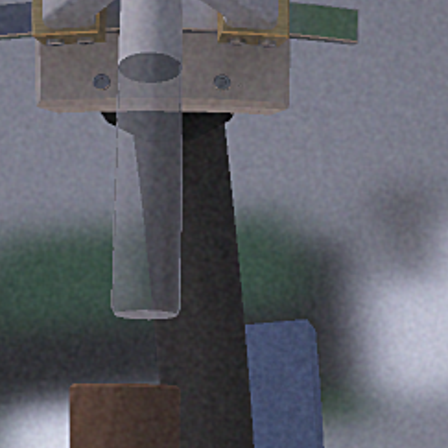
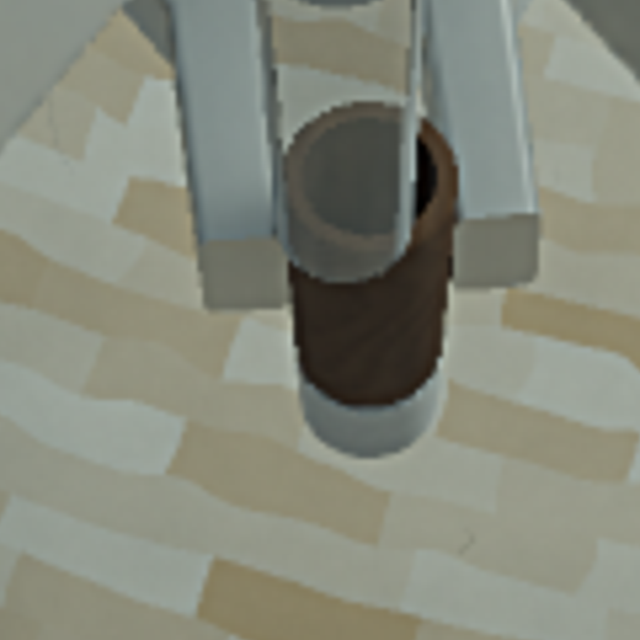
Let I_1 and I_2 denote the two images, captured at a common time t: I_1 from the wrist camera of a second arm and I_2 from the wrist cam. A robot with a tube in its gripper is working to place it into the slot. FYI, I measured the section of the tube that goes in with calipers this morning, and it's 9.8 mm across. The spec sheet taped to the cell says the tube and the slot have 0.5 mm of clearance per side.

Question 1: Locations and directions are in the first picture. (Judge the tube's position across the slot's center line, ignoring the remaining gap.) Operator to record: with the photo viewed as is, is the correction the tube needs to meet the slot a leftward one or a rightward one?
Leftward
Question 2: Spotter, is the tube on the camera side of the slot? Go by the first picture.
No
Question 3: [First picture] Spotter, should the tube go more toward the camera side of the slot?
Yes
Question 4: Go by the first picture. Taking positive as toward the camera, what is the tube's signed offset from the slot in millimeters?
-9 mm
